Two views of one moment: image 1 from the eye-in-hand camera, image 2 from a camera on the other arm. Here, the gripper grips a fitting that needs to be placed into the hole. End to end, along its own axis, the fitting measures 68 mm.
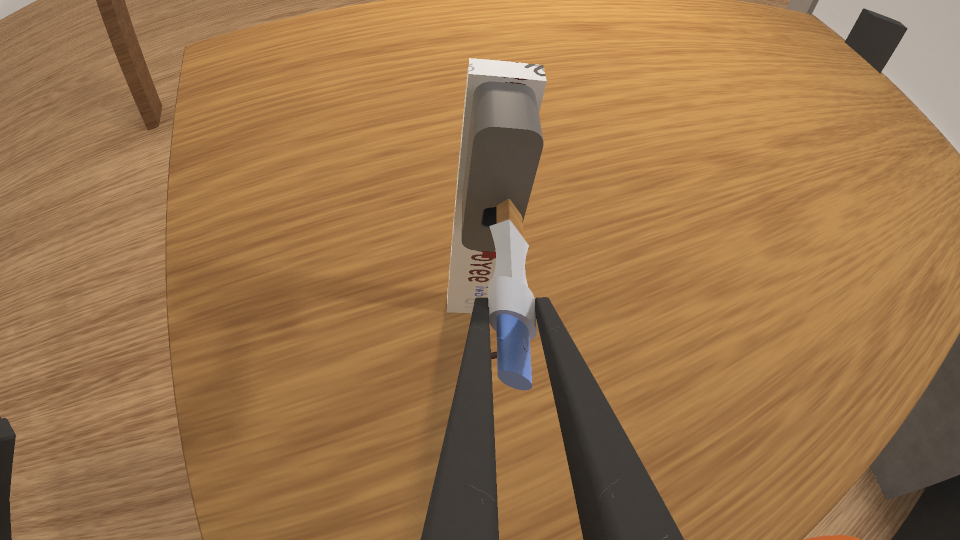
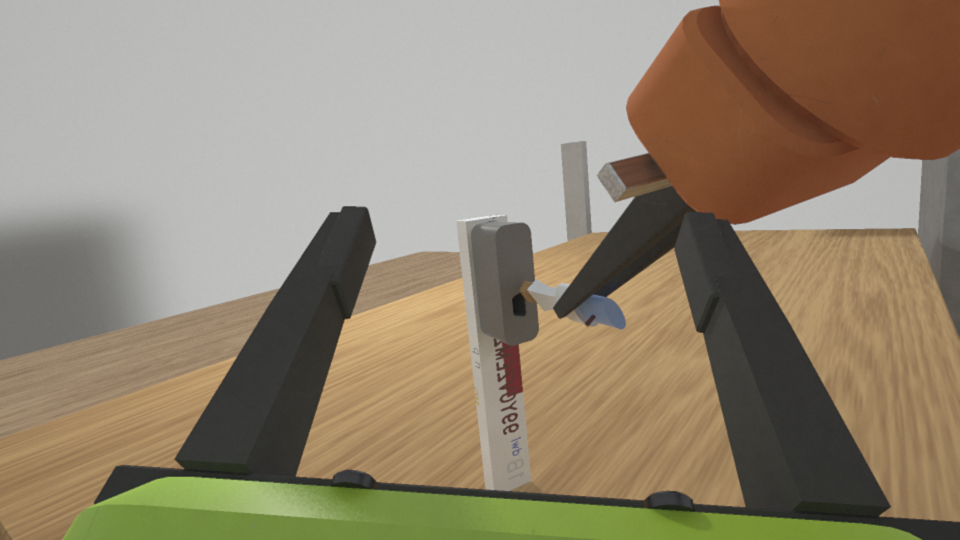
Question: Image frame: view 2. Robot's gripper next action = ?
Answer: Roll the fitting 34° clockwise, as seen from its rear end. Move the fitting 8.1 mm down in the image and 1.8 mm toward the camera. Then push it straight in.
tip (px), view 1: (508, 209)
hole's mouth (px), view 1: (493, 218)
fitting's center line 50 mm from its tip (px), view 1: (513, 327)
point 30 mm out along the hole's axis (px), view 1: (495, 283)
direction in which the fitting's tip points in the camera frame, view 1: [0.00, -0.82, 0.57]
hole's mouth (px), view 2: (519, 305)
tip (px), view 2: (526, 292)
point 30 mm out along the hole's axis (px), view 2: (552, 315)
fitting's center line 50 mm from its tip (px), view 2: (587, 307)
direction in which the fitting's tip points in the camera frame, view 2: [-0.48, -0.10, 0.87]
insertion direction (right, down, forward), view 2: [-0.50, -0.11, 0.86]
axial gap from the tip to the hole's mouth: 1.1 mm
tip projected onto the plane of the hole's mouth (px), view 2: (525, 291)
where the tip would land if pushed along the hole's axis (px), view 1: (508, 207)
